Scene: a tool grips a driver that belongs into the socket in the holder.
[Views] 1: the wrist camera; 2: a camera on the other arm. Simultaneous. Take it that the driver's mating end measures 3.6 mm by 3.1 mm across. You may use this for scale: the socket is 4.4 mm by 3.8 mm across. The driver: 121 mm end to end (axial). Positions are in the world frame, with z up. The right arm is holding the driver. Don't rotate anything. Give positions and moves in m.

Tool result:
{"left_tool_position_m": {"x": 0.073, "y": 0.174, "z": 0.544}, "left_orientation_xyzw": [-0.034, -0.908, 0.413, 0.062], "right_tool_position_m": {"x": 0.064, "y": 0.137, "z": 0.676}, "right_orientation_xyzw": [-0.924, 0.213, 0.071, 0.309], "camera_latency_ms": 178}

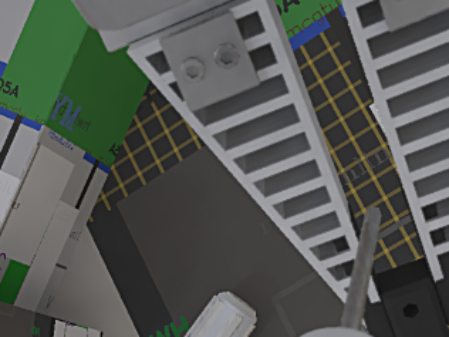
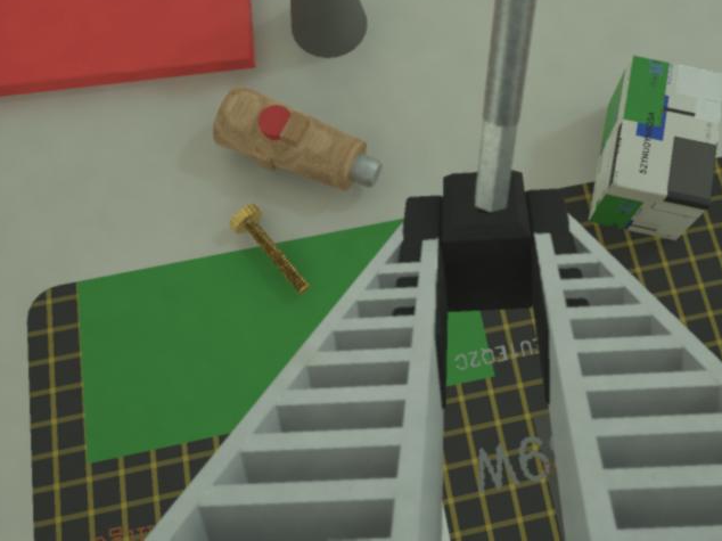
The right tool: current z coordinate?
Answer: 0.676 m
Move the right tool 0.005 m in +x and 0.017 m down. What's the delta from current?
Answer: {"x": 0.005, "y": 0.000, "z": -0.017}
